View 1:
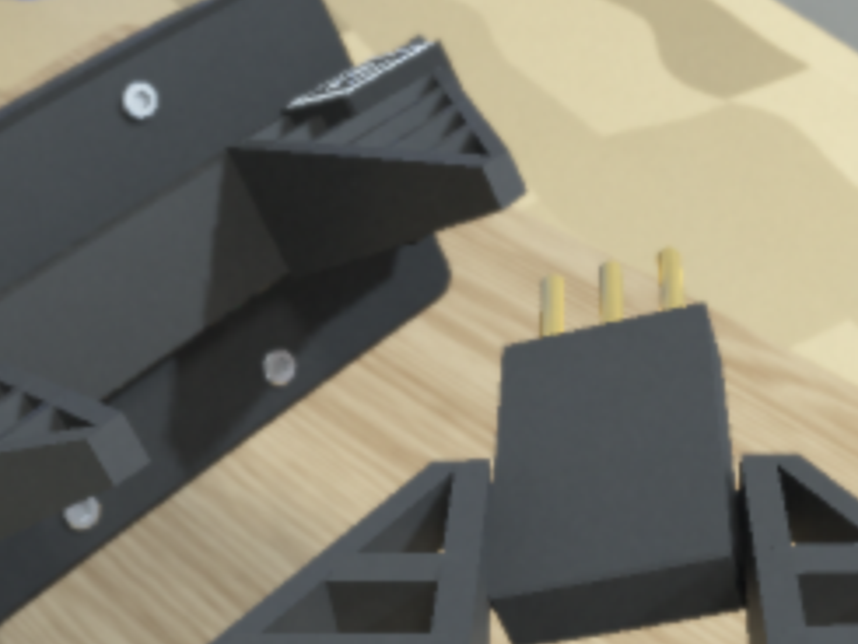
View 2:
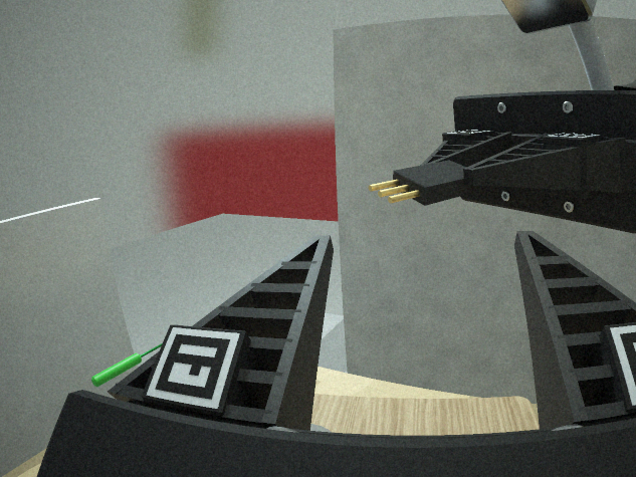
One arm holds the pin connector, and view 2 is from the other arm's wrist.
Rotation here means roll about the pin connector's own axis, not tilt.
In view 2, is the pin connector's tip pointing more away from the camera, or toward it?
toward
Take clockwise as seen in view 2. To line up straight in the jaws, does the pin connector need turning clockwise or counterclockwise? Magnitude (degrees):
14° counterclockwise
